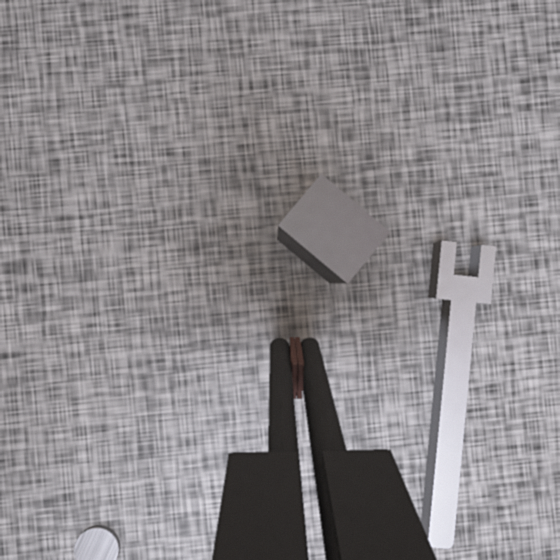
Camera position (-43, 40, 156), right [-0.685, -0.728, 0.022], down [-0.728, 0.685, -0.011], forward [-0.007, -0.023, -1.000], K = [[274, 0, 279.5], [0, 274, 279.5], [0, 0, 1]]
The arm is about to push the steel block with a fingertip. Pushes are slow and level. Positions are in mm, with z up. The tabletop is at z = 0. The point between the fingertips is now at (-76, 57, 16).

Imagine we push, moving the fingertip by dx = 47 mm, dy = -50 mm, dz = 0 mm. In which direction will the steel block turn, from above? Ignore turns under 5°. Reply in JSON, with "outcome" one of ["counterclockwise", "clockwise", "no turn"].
{"outcome": "clockwise"}
